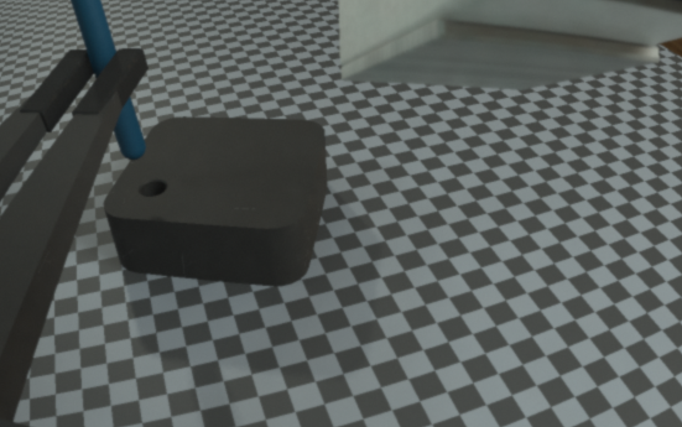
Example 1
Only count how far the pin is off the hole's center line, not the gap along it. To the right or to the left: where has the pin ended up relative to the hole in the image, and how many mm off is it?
To the left, 3 mm
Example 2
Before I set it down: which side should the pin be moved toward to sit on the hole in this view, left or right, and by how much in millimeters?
Right, 3 millimeters
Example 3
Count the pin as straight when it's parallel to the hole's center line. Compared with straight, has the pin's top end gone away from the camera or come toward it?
Away
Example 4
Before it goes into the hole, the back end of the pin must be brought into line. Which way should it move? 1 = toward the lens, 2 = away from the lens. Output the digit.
1
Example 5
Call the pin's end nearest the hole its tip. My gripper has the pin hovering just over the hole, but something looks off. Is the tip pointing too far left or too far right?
Too far right.
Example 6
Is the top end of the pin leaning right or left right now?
Left
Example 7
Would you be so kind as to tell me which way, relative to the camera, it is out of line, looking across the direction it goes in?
Away from the camera
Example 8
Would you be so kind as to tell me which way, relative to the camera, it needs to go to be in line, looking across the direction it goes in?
Toward the camera
